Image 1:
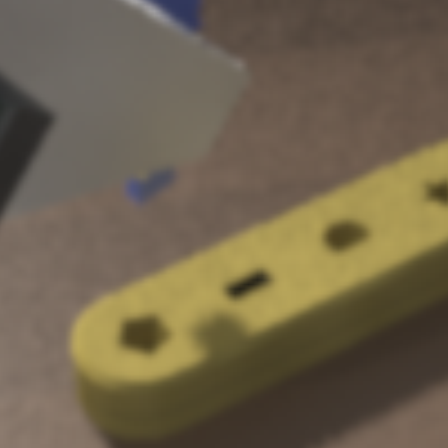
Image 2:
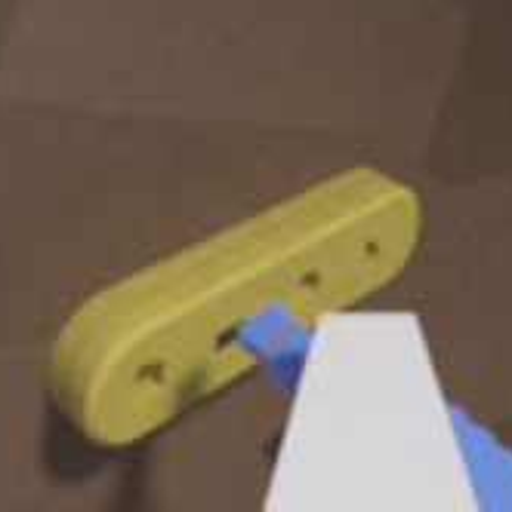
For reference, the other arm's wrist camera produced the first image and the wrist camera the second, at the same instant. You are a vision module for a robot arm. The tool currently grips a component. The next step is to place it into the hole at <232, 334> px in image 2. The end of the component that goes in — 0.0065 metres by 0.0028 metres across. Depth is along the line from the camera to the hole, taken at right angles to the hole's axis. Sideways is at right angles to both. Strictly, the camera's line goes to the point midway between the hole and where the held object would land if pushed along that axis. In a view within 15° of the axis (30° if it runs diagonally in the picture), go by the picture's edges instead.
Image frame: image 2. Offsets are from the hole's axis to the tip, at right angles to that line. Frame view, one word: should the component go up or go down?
down
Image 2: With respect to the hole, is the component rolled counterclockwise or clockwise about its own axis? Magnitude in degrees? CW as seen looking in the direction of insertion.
Counterclockwise, 12°
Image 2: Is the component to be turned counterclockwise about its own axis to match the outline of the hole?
No
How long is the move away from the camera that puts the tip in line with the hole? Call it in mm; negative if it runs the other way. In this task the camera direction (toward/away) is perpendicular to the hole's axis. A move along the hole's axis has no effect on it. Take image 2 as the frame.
14
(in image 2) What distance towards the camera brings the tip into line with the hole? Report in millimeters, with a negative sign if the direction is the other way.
-14
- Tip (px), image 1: (151, 188)
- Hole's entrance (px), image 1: (248, 284)
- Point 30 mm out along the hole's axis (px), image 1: (248, 115)
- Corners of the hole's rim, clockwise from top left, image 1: (220, 287), (262, 267), (275, 281), (233, 301)
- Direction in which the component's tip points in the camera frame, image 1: [-0.01, 0.61, 0.79]
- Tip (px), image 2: (255, 322)
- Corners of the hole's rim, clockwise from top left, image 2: (216, 335), (249, 316), (247, 333), (214, 353)
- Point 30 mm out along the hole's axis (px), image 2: (380, 450)
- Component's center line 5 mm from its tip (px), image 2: (278, 343)
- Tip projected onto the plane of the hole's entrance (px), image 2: (200, 281)
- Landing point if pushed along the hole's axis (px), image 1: (154, 251)
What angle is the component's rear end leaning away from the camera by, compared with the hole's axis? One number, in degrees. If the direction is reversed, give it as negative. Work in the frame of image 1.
-3
